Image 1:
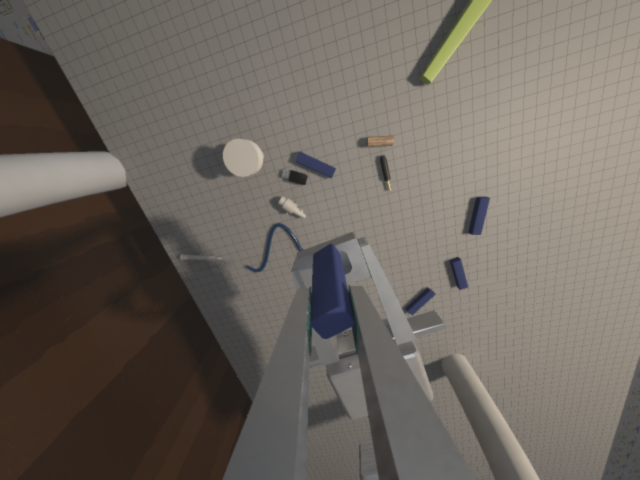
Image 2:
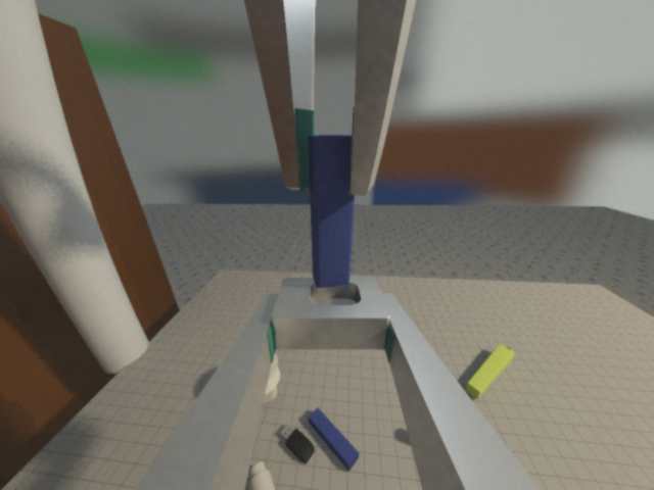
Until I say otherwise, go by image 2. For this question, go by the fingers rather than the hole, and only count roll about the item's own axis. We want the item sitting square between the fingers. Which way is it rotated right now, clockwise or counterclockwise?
Right now it's rotated counterclockwise, by 31°.
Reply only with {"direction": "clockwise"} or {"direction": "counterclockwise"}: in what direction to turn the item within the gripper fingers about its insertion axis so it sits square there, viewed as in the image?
{"direction": "clockwise"}
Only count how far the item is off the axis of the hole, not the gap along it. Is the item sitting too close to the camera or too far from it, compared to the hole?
Too far
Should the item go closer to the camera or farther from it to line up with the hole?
Closer
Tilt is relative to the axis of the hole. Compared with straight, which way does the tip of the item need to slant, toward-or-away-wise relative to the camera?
Toward the camera
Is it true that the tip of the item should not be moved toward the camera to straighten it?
No
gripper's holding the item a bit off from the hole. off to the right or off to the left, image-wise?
to the left
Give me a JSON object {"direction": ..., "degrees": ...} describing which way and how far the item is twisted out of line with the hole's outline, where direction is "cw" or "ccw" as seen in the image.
{"direction": "ccw", "degrees": 12}
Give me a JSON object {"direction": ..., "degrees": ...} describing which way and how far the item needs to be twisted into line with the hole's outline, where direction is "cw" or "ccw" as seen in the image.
{"direction": "cw", "degrees": 12}
